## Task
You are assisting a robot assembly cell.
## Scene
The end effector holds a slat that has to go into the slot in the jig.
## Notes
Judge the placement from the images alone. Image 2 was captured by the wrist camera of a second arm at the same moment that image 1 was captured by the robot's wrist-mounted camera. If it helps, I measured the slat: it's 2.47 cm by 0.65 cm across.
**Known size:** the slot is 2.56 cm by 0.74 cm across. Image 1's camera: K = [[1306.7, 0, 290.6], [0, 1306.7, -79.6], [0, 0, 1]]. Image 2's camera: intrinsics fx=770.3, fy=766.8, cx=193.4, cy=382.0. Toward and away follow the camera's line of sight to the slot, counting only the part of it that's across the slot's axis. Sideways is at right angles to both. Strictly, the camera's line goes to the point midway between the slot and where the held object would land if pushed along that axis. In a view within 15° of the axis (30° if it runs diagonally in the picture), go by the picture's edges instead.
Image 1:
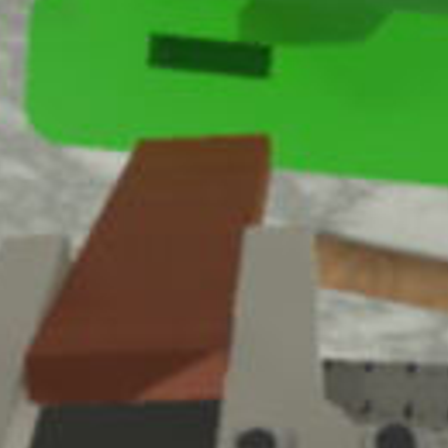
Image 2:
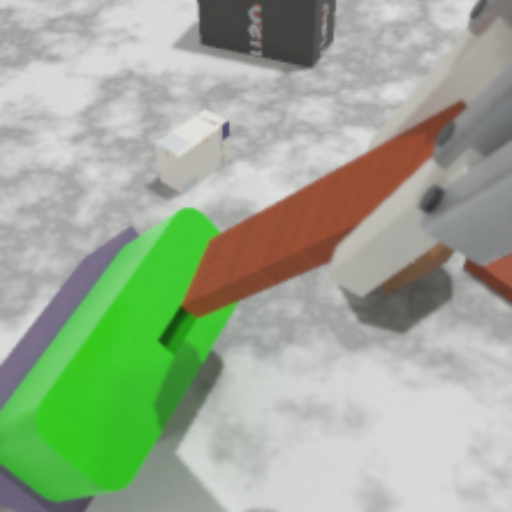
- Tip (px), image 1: (206, 151)
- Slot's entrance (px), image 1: (209, 56)
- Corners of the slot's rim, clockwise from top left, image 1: (148, 32), (273, 45), (269, 80), (146, 67)
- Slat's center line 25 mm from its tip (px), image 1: (189, 198)
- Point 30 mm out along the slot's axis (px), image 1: (188, 96)
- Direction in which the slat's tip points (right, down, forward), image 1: [0.05, -0.14, 0.99]
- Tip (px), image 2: (203, 278)
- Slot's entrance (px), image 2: (184, 319)
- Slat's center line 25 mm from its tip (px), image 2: (260, 250)
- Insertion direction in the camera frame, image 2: [-0.58, 0.20, 0.79]
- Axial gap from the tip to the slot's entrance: 26.1 mm
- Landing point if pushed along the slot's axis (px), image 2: (154, 304)
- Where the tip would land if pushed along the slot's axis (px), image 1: (222, 111)

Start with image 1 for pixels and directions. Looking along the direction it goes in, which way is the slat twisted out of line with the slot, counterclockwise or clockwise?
It's twisted 9° counterclockwise out of line.

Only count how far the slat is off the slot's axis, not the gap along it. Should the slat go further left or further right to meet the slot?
left

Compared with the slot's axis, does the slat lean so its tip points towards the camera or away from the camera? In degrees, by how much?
1 degree away

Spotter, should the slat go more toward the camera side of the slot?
Yes

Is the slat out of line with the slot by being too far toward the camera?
No

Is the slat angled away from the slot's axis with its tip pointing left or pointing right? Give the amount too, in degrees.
1 degree left

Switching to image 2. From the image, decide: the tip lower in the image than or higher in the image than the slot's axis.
Higher
